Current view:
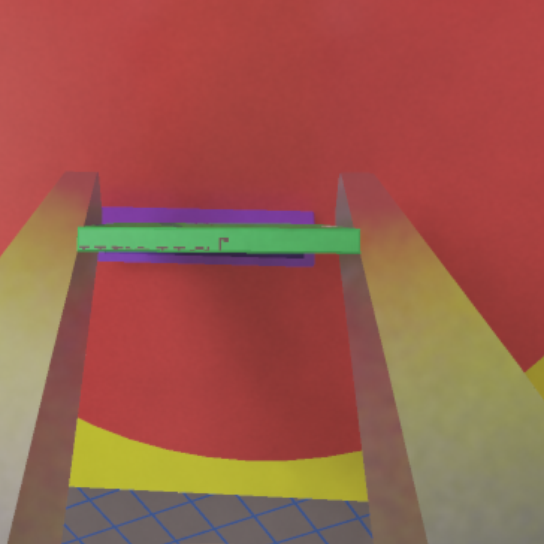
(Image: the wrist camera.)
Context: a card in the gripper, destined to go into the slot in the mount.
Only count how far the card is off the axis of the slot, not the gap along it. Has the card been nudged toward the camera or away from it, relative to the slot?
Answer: Toward it

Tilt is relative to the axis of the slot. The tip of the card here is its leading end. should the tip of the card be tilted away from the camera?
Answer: no

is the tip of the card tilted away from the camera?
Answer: yes

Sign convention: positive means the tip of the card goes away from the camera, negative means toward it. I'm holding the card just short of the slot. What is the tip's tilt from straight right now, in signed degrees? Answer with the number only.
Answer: 35

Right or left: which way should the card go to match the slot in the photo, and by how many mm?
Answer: Left, 1.6 mm
